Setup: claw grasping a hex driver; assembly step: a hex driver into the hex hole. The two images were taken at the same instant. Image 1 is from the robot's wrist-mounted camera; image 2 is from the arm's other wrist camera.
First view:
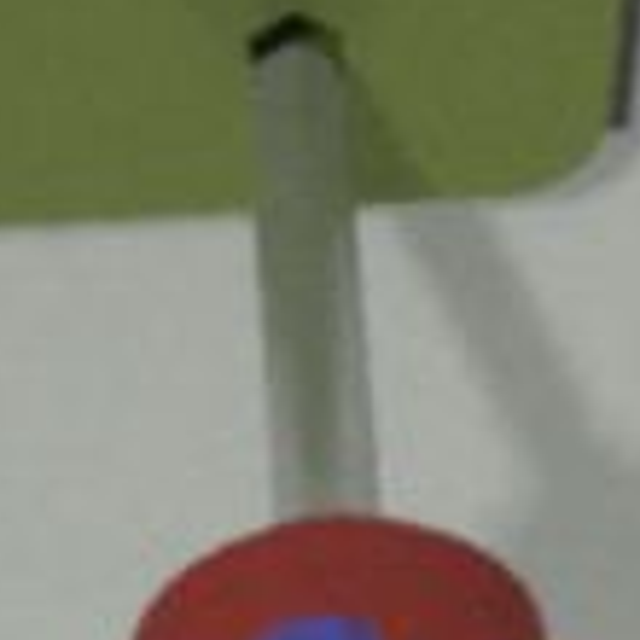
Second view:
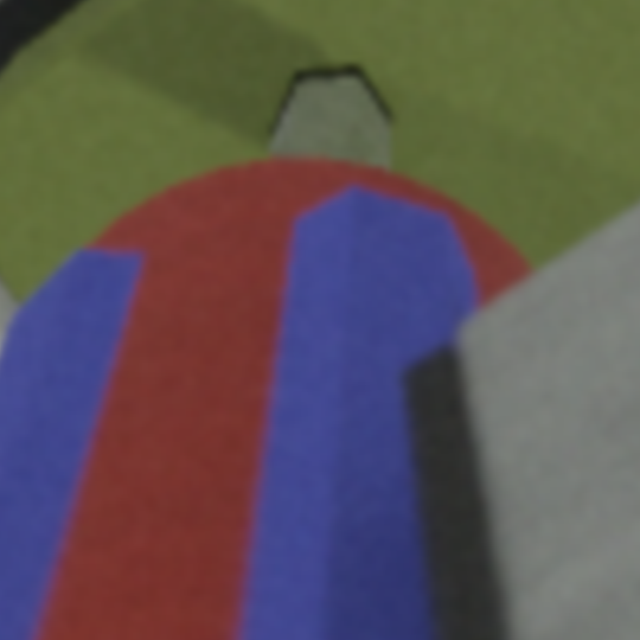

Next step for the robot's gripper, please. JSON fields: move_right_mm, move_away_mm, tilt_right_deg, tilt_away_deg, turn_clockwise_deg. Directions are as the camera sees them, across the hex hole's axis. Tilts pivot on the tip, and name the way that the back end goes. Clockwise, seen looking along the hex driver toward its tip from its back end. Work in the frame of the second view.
{"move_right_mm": 0.0, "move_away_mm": 0.2, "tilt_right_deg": 0, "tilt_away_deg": 0, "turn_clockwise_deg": 0}

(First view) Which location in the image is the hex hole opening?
(296, 60)

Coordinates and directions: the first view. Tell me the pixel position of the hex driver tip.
(295, 82)

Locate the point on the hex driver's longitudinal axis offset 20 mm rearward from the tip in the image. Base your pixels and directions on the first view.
(313, 329)

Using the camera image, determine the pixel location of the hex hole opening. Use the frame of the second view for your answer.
(332, 123)

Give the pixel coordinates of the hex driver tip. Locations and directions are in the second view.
(332, 129)

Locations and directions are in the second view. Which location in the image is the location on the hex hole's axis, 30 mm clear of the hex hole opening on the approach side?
(312, 321)

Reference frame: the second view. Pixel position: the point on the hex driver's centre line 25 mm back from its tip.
(315, 290)

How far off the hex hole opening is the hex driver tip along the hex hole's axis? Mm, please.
2 mm

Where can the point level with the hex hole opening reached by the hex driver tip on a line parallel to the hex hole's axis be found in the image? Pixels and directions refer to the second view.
(333, 119)

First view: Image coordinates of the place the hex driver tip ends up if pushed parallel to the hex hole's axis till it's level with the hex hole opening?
(293, 62)
